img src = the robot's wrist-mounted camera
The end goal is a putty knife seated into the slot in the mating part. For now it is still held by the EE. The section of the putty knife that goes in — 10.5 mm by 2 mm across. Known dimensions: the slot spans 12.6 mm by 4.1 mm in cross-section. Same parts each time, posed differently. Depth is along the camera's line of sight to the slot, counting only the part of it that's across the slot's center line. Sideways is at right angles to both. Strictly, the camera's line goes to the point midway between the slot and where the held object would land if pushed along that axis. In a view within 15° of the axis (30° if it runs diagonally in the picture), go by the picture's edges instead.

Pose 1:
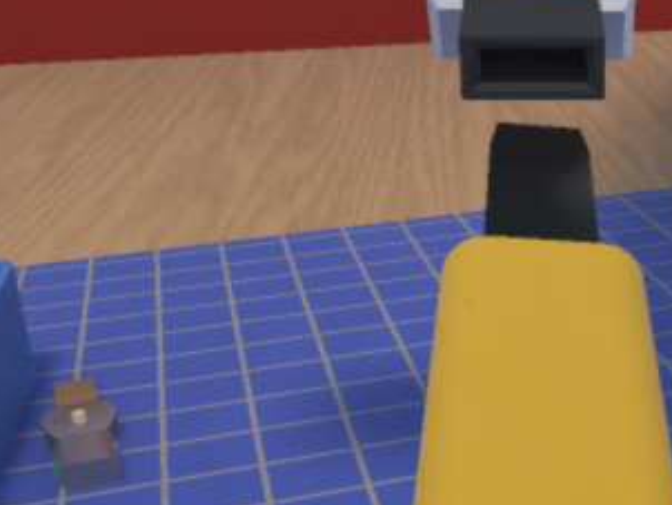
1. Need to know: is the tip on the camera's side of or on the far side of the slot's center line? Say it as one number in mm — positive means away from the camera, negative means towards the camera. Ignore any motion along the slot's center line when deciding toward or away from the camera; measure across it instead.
+4.5

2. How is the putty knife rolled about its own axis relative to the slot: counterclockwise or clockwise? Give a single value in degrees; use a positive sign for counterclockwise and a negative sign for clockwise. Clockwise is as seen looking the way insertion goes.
-5.1
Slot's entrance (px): (533, 68)

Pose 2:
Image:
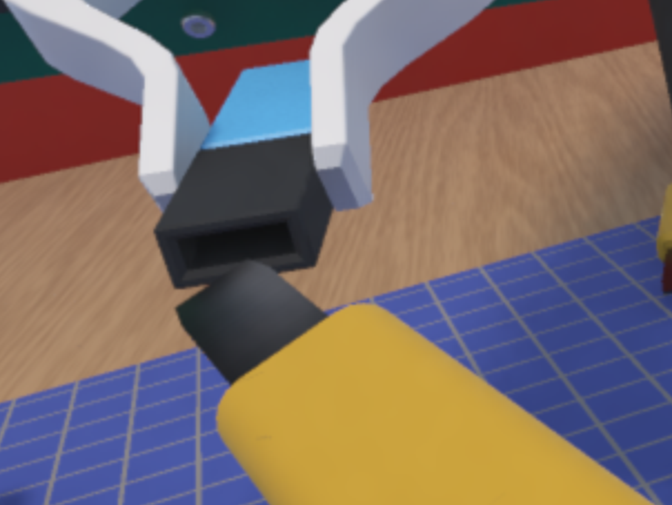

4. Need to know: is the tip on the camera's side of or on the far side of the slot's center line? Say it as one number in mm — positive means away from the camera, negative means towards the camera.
-0.2

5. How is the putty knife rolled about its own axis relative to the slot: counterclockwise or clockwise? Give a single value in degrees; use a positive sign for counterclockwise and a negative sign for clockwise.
+17.2
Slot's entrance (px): (235, 249)

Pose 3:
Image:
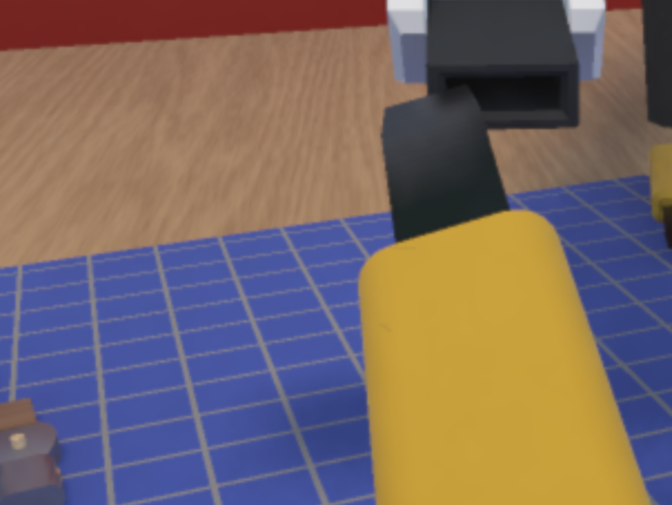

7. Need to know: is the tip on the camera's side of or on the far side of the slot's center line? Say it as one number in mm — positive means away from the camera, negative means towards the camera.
-0.2

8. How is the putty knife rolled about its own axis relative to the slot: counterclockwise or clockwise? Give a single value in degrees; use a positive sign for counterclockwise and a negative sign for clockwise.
+14.3
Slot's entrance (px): (504, 96)

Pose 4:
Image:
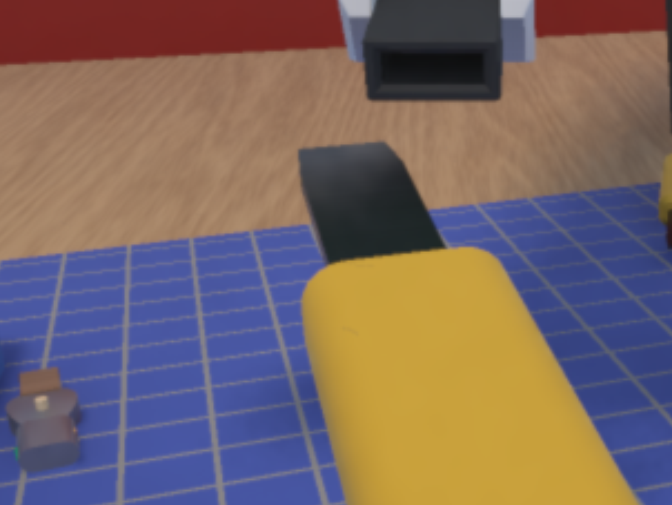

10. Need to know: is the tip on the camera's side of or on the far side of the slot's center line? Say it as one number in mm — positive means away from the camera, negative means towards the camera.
+3.1

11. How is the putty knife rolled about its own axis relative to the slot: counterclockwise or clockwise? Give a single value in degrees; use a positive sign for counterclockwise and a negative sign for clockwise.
0.0
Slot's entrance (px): (432, 70)

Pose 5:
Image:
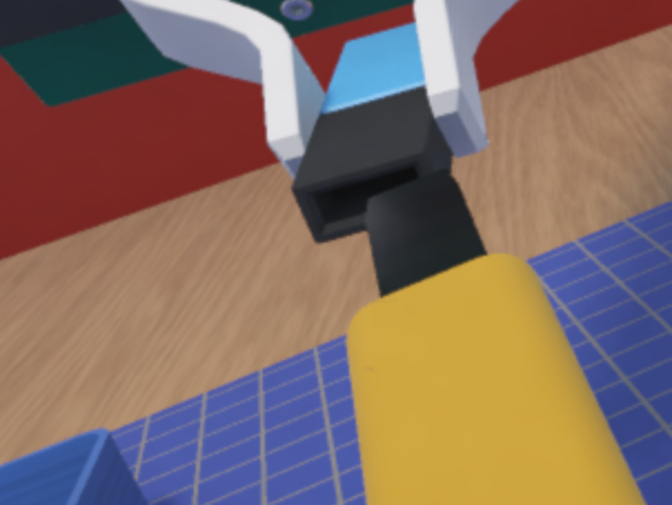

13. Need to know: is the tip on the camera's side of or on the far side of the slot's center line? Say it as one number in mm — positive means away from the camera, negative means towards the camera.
-6.7

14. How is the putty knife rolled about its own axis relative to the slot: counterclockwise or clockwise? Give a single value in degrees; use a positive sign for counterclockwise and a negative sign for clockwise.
+2.7
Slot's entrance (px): (369, 198)

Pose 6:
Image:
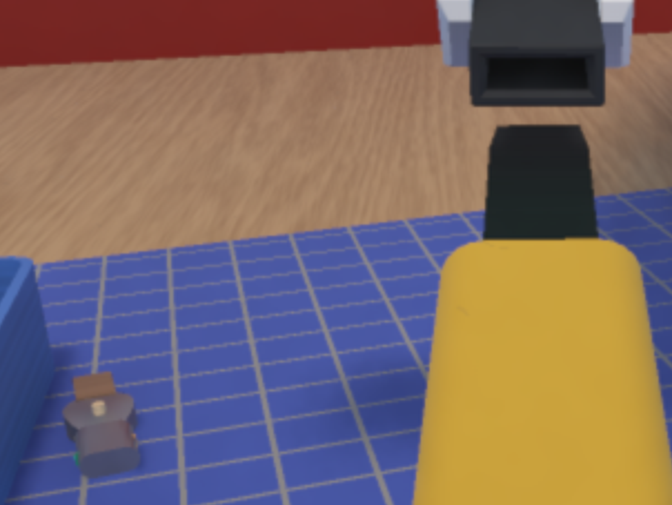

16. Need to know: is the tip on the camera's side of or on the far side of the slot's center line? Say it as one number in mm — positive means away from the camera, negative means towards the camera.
0.0

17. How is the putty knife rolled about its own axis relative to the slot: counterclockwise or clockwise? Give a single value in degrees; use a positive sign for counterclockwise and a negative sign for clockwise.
0.0
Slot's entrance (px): (537, 76)

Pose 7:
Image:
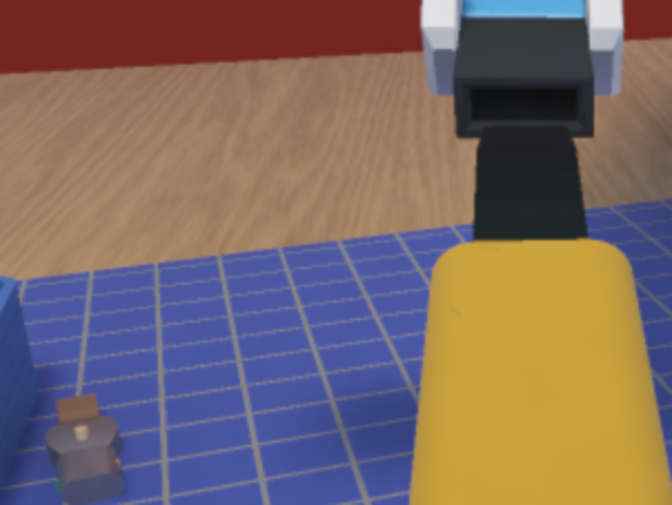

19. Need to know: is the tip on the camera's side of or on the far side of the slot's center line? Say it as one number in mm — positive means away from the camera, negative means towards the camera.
-1.7

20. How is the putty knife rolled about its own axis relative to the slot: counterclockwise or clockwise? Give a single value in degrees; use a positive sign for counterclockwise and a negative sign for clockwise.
0.0
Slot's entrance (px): (524, 107)

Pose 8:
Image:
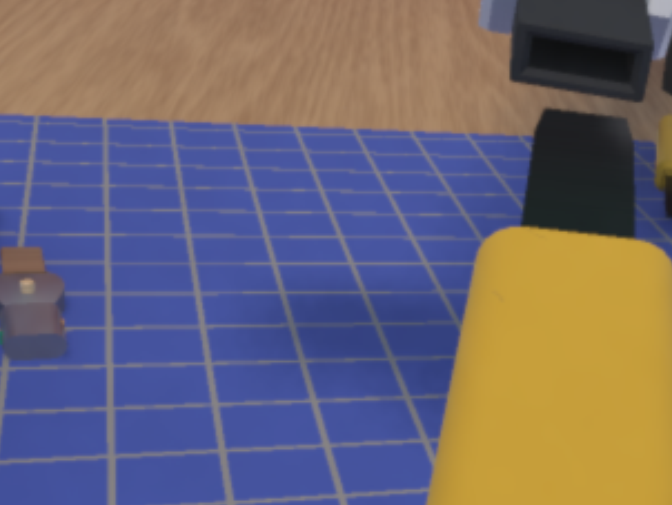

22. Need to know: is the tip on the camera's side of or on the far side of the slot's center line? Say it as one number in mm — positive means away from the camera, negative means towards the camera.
0.0

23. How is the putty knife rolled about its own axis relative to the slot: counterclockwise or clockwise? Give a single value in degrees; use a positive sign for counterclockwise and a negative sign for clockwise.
+3.4
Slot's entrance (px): (581, 62)
